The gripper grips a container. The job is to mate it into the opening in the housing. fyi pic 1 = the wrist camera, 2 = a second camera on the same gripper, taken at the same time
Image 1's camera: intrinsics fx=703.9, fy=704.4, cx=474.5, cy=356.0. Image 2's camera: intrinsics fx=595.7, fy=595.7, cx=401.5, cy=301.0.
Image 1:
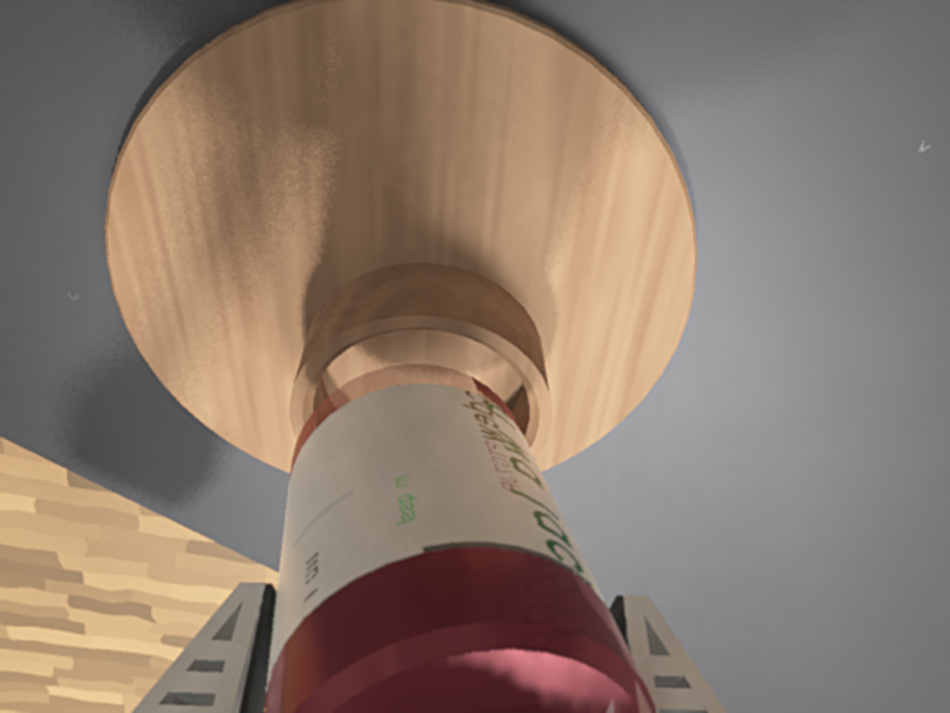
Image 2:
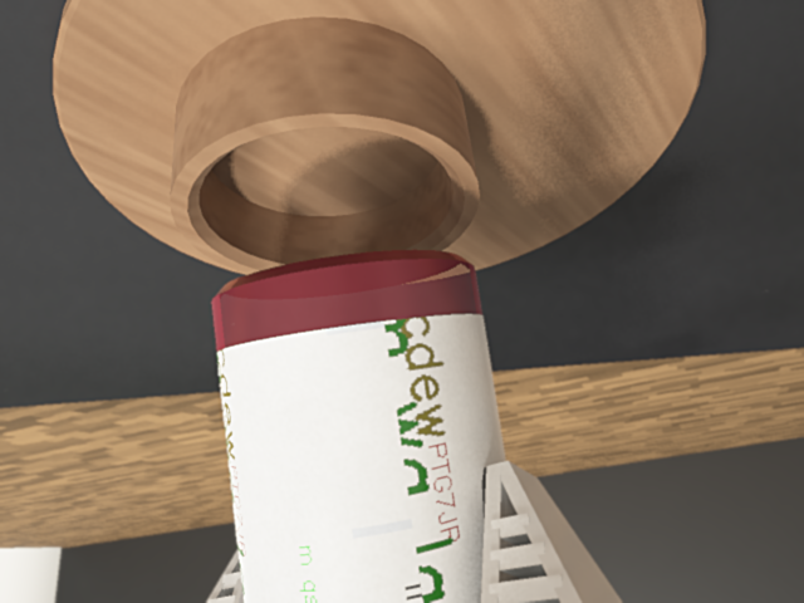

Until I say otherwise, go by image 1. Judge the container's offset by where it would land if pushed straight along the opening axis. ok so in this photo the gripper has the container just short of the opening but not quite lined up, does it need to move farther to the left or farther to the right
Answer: farther to the right
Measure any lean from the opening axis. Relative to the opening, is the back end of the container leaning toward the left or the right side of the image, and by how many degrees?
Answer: Toward the right side, 7.6 degrees
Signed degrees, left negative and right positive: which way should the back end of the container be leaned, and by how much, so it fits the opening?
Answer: -7.6°
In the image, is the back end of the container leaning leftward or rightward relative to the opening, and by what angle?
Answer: Rightward, 7.6°
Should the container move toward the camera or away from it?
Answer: away
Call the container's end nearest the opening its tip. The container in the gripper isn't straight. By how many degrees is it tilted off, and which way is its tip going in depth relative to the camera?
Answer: 15.8°, tip away from the camera
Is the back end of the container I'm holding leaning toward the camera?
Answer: Yes.
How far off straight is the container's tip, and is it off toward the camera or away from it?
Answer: 15.8°, away from the camera
